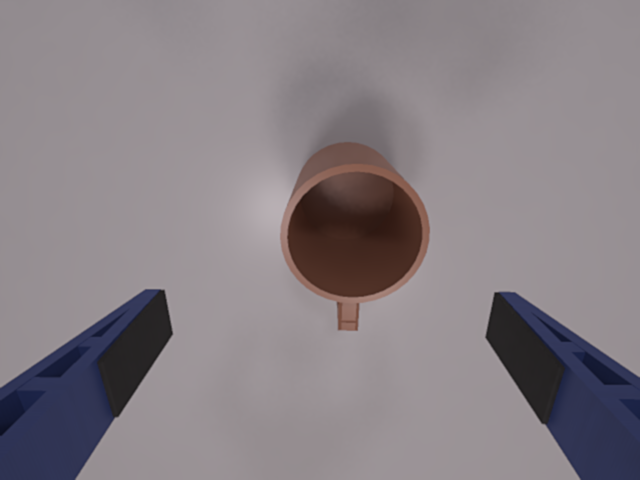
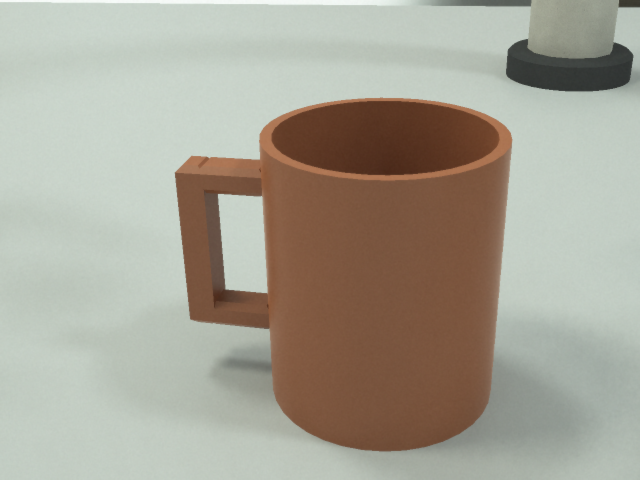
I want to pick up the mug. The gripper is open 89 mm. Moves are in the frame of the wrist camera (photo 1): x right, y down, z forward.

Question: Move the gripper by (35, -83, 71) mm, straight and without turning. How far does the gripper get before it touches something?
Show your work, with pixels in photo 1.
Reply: Path of the gripper's tip: (327, 313) to (398, 109)
Height above the table: 164 mm to 66 mm
Nothing is in the way.
Answer: All the way
